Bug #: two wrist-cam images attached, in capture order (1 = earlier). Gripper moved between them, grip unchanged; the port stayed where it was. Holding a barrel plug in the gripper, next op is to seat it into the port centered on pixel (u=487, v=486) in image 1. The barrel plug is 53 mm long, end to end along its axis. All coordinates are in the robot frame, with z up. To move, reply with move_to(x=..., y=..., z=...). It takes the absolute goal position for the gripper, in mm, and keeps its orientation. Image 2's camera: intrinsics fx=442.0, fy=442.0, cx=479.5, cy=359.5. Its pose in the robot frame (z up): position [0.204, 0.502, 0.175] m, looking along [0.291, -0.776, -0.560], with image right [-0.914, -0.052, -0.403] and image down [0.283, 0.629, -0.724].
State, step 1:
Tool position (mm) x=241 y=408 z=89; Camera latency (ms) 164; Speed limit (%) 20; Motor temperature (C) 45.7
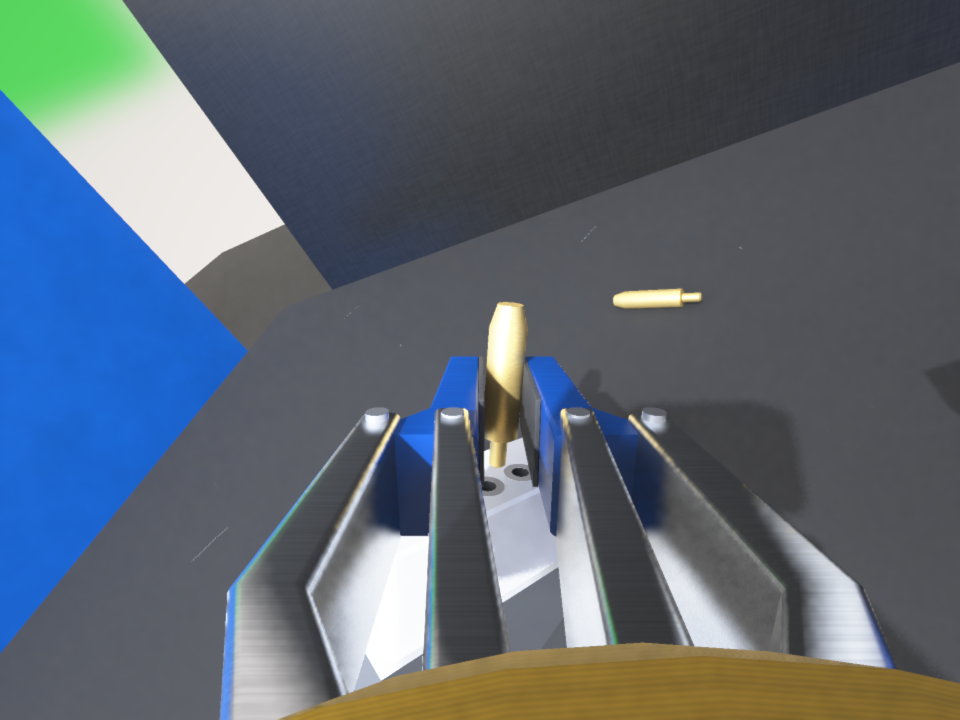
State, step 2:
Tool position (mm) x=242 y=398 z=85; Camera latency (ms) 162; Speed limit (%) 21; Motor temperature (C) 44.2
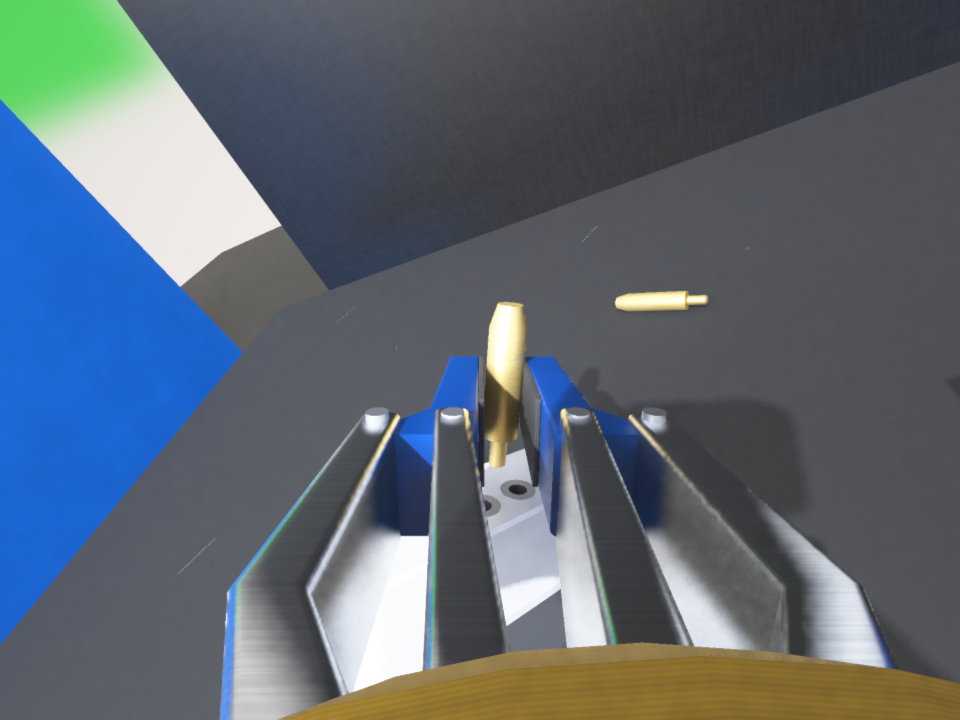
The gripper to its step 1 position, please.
move_to(x=241, y=408, z=89)
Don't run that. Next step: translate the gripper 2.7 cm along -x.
move_to(x=215, y=398, z=85)
